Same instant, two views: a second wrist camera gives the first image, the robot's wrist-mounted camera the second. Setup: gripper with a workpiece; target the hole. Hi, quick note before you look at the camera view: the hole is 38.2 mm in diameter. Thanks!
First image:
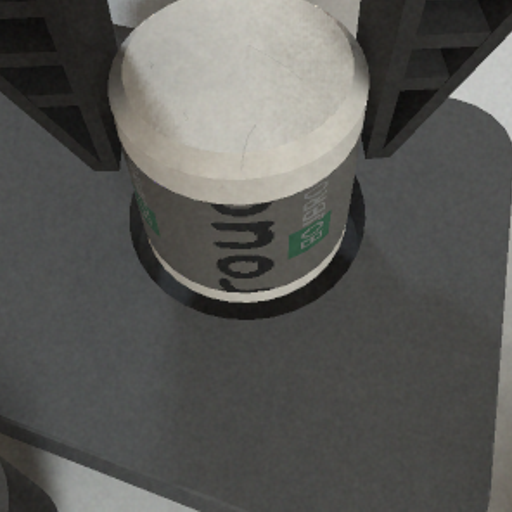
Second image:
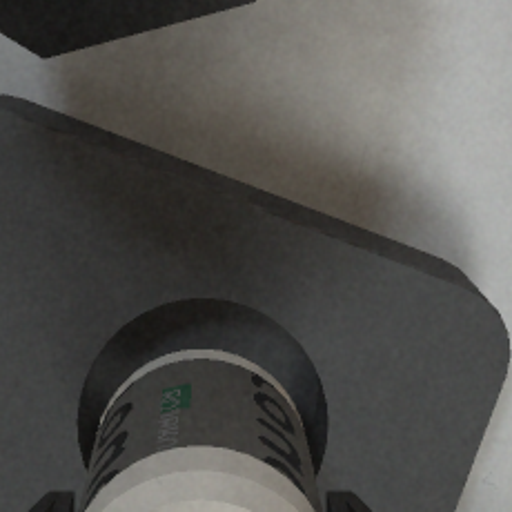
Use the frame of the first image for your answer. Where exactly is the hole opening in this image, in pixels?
[247, 205]

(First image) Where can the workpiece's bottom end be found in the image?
[246, 212]

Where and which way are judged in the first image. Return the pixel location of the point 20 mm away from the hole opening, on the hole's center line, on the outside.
[243, 128]

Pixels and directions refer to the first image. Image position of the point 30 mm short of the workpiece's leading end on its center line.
[239, 83]

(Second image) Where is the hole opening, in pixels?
[202, 423]

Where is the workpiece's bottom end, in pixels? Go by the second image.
[201, 447]

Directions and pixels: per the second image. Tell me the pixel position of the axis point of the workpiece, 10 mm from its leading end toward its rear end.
[200, 488]

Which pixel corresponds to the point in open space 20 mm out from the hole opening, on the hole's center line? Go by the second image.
[203, 507]

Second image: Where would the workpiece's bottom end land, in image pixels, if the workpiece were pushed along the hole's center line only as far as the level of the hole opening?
[201, 440]

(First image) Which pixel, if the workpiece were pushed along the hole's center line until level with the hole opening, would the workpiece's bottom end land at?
[246, 219]

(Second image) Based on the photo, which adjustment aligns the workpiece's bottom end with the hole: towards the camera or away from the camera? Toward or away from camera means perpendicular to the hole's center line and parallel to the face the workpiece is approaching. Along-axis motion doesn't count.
Towards

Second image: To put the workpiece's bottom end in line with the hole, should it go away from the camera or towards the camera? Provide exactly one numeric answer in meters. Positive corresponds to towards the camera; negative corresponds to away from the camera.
0.003

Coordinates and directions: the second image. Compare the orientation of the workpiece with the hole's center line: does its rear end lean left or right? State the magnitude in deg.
0°
